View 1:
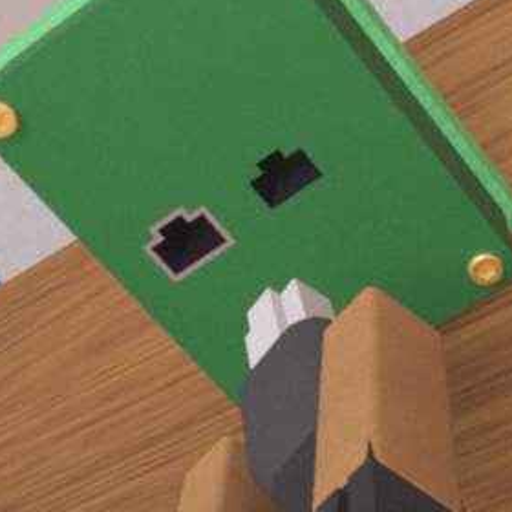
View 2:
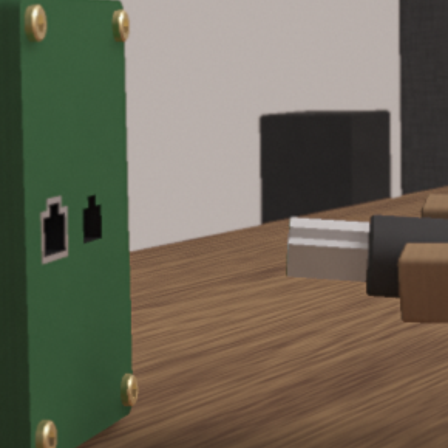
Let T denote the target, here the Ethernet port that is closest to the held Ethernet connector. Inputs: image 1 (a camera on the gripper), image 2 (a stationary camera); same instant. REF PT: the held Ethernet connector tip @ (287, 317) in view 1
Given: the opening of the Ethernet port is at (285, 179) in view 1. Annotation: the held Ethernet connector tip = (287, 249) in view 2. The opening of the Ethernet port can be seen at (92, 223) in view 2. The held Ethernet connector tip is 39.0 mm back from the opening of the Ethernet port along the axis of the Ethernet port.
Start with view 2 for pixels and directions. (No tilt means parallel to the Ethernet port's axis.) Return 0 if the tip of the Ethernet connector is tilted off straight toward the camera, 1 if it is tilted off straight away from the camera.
0
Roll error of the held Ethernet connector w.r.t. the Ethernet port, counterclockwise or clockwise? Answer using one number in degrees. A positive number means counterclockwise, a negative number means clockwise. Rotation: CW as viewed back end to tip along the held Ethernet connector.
+14
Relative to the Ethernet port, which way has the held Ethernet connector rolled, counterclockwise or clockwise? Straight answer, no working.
Counterclockwise
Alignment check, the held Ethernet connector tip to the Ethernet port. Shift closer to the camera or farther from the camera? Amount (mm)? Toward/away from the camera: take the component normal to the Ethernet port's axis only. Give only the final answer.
Closer, 0.5 mm
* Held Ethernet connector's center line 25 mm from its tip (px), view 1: (312, 418)
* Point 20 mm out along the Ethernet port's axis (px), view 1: (277, 232)
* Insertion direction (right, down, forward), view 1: [-0.03, -0.35, 0.94]
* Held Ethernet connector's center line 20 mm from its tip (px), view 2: (395, 256)
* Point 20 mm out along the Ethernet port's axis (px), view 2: (190, 224)
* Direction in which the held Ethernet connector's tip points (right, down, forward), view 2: [-0.98, -0.06, 0.19]
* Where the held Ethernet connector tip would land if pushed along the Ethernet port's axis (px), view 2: (93, 247)
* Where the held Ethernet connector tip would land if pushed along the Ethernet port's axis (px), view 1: (301, 197)
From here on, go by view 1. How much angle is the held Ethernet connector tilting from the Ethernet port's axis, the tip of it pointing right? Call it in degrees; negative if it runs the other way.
-11
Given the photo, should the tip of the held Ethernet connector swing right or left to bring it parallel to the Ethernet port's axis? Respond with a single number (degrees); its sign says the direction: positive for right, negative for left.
+11
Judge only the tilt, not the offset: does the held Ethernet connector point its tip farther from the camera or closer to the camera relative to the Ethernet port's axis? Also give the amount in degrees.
Farther, 4°
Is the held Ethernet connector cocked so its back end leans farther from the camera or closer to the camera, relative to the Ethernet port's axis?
Closer
